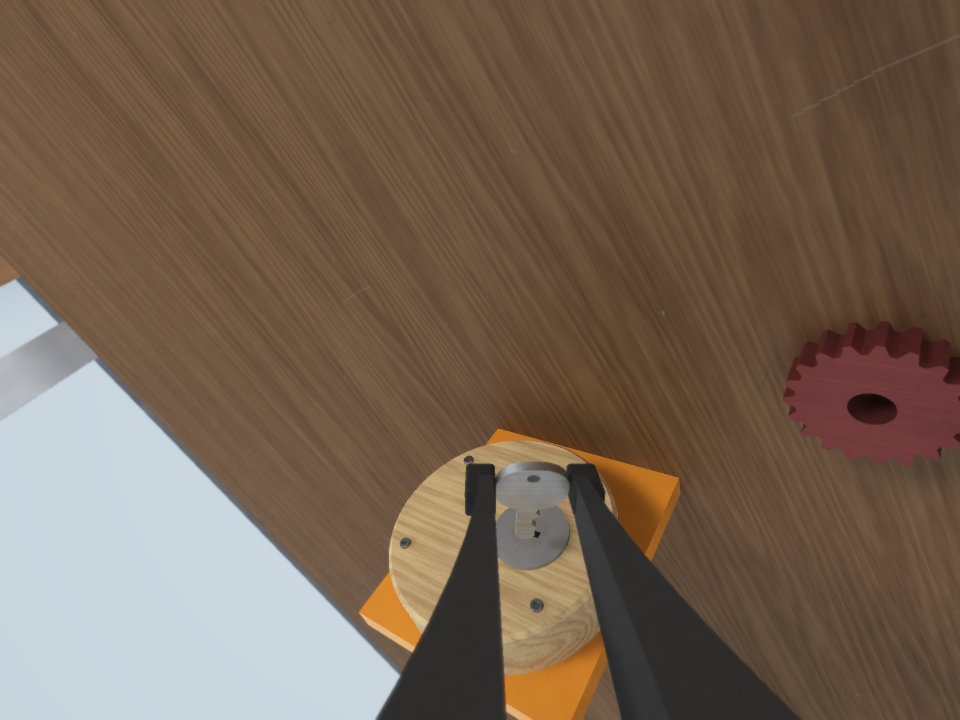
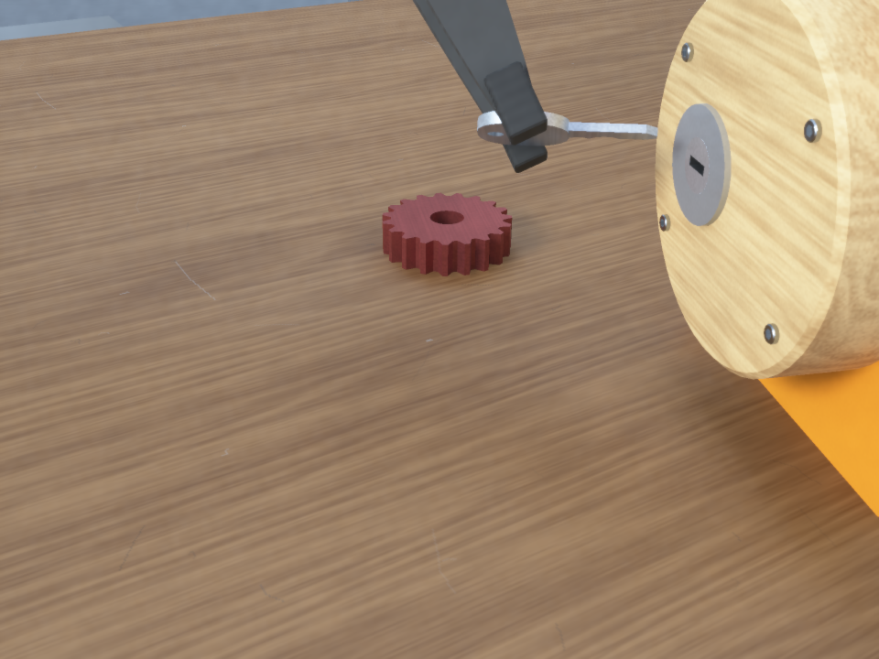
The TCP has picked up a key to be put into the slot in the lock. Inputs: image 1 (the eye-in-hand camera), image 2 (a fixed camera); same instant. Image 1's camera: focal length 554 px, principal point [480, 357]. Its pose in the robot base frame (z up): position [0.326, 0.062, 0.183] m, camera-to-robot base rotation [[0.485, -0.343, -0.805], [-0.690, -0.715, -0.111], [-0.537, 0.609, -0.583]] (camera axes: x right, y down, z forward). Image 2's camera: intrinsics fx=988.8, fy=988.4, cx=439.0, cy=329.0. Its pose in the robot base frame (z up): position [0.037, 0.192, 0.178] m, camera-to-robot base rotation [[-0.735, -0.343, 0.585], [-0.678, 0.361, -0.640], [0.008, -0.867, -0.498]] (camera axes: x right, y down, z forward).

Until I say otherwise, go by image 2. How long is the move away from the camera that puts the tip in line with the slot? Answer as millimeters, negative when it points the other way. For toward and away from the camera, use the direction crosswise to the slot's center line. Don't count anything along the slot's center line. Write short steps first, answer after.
Image 2: tip at [657, 133], slot at [696, 165]
Image 1: tip at [525, 536], slot at [529, 531]
Let g be the gap along the axis, d the offset away from image 2's camera, and s the offset downward in image 2
s ≈ -8.3 mm
In image 2 it looks 9.2 mm out along the axis: 0.91 g + 0.42 d + 0.01 s = 9.2
In image 1 it looks -1.9 mm across the axis (right is positive): 0.9 d + 0.44 s = -1.9
Solving: g = 9.3 mm, d = 1.9 mm
Final answer: -1.9
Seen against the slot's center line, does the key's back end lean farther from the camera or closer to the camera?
Farther
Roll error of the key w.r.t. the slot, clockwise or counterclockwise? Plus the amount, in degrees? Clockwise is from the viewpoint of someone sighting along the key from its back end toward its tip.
Counterclockwise, 33°
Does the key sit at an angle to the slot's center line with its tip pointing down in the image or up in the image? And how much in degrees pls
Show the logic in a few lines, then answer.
Tip at [657, 133]
30 mm back along its center line: [533, 129]
If it were straight, that would be at [538, 139]
The difference has a component of 12.0 px up in the image
At about 4.2 px/mm, that's 12.0 / 4.2 = 2.9 mm
Its back end leans asin(2.9 / 30) = 6° that way, so its tip points down in the image
Final answer: Down, 6°
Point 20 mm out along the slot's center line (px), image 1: [517, 497]
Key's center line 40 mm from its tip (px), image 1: [533, 473]
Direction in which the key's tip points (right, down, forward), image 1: [0.00, 0.70, 0.71]
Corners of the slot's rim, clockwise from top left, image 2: [690, 154], [704, 166], [703, 176], [689, 164]
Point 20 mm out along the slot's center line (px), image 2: [619, 170]
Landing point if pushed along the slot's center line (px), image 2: [693, 131]
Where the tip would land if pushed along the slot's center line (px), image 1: [531, 551]
